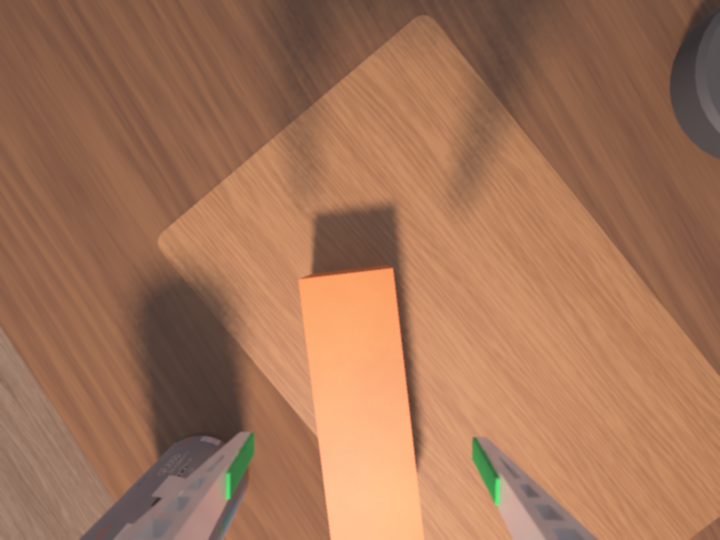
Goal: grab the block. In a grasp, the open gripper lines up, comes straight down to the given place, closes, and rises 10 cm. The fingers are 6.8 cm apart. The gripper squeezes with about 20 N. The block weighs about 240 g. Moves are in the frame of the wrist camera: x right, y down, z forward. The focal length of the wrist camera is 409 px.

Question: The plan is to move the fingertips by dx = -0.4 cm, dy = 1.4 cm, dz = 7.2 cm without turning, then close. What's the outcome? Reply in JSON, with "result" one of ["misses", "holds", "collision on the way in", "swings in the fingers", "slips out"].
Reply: {"result": "holds"}

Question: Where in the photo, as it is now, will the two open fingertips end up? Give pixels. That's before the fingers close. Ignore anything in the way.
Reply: (283, 409) and (422, 411)

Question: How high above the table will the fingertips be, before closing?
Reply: 4.1 cm

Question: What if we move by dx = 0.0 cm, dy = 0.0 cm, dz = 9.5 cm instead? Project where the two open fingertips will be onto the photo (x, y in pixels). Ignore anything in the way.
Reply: (299, 369) and (424, 371)

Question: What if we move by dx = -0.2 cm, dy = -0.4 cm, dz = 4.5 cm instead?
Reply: (277, 389) and (437, 392)

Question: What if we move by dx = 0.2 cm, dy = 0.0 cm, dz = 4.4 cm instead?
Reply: (286, 398) and (448, 401)

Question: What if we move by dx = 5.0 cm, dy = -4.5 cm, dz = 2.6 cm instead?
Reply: (406, 295) and (587, 297)

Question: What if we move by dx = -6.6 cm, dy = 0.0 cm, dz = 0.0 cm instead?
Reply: (45, 443) and (261, 447)

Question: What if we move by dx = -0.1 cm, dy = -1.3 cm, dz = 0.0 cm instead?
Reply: (252, 400) and (469, 404)

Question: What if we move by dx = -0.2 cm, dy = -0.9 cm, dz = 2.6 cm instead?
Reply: (266, 391) and (447, 394)
